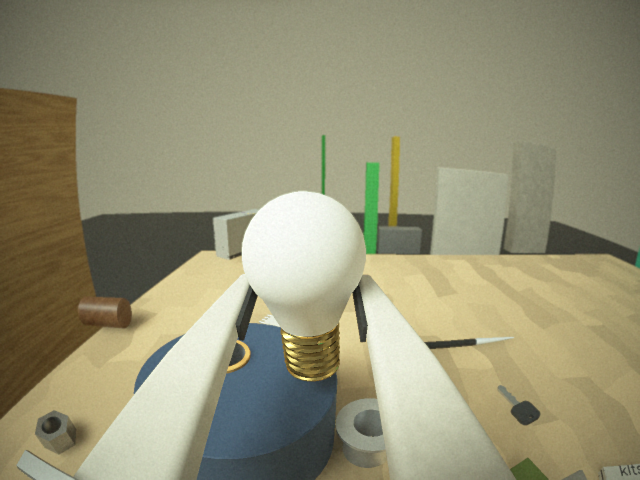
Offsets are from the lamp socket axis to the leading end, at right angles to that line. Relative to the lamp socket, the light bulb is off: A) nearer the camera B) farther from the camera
A

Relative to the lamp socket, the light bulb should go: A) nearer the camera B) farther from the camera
B

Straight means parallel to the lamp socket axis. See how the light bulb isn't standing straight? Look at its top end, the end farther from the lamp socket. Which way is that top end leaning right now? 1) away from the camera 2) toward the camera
2

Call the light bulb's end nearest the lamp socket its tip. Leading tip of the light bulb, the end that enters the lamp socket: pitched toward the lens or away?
Away

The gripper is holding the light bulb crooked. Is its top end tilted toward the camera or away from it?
toward

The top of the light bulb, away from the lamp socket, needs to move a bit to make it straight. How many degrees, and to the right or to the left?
4° to the right

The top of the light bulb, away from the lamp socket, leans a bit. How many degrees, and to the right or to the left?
4° to the left

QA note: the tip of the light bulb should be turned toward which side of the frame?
Left

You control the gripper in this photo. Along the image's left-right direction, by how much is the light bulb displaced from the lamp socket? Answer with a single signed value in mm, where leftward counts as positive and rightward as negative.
-45.8 mm

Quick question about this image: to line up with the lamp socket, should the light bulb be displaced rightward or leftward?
It should be displaced leftward.

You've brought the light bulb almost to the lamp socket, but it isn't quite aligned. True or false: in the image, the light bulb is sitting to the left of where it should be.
False
